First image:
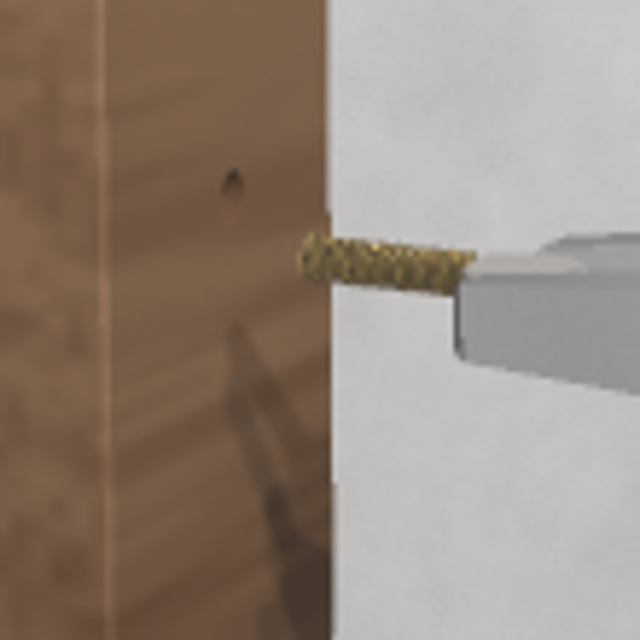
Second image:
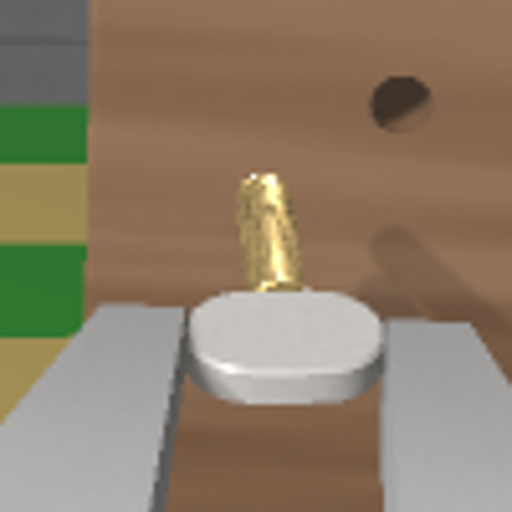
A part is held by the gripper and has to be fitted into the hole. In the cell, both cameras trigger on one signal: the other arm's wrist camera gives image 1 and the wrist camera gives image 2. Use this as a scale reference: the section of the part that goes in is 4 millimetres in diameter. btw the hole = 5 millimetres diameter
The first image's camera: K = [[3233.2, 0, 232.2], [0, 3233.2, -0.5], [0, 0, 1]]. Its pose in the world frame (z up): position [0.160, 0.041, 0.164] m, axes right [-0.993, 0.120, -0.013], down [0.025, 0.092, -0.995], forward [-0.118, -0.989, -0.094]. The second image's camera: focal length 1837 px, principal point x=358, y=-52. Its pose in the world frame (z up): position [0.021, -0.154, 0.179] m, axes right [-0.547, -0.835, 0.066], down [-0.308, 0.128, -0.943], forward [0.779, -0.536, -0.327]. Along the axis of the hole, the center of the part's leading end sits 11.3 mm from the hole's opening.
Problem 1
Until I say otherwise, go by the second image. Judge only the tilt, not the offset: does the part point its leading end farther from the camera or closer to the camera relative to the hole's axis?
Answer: Closer

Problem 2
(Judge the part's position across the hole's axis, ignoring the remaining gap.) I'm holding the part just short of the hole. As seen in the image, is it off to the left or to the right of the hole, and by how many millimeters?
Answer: To the left, 10.8 mm

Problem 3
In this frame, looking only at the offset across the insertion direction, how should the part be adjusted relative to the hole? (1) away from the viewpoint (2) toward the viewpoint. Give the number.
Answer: 2

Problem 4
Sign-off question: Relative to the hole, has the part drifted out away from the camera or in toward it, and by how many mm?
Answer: Out away from the camera, 1.6 mm

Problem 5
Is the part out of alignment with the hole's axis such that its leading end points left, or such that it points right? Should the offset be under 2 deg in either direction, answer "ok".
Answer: Left

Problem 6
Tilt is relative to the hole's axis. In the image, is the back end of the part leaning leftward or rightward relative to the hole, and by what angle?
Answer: Rightward, 5°
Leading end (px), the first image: x=306, y=257
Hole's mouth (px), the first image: x=232, y=198
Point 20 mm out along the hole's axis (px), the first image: x=451, y=210
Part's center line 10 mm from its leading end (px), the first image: x=423, y=270
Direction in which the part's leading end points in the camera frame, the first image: [-0.94, -0.08, 0.32]
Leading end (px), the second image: x=263, y=196
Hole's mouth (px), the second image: x=401, y=105
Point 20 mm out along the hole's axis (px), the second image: x=418, y=225
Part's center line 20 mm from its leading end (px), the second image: x=286, y=359
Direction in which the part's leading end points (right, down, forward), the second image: [-0.12, -0.39, 0.91]
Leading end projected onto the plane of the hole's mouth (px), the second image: x=265, y=130
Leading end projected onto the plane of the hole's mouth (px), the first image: x=180, y=249
